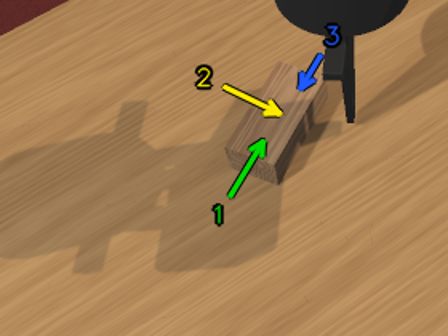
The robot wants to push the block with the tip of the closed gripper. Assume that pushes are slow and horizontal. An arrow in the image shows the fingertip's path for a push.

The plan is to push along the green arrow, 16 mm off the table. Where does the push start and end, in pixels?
From [230, 195] to [263, 141]

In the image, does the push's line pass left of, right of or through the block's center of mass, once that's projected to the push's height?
Through it

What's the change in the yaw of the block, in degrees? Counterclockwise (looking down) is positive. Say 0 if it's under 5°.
0
